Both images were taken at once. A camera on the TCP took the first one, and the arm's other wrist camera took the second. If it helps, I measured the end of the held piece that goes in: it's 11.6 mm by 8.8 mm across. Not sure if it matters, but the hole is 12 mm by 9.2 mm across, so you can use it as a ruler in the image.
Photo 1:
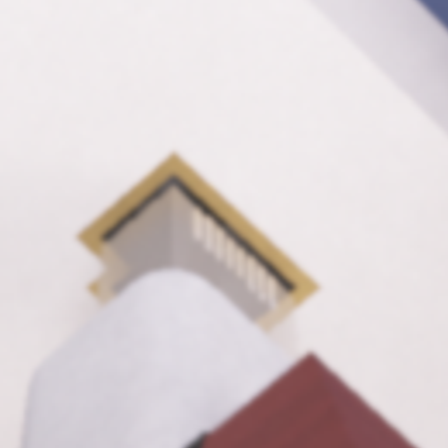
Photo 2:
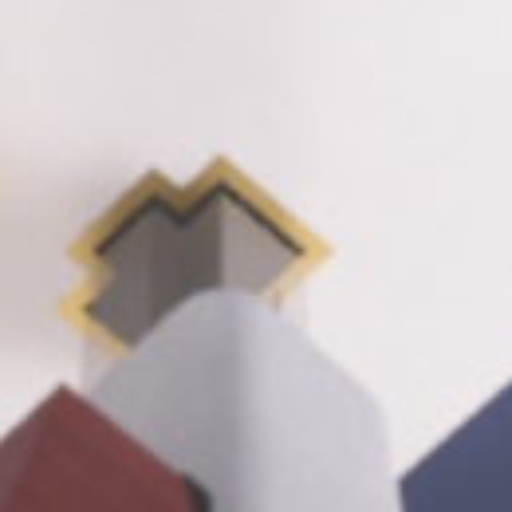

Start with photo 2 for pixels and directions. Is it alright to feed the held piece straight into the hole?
Yes. It's lined up and straight, so push it straight in.
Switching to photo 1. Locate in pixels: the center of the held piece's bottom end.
(197, 270)
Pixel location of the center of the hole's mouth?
(198, 262)
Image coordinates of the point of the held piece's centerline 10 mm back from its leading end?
(198, 362)
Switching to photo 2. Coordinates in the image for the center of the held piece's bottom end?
(194, 289)
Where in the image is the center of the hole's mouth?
(193, 280)
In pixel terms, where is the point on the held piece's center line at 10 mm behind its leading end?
(193, 394)
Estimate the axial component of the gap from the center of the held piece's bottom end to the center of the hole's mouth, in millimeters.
1 mm
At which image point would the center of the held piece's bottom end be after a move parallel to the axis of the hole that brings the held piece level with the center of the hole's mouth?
(194, 279)
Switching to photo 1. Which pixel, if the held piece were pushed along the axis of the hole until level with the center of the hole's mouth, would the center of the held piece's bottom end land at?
(197, 261)
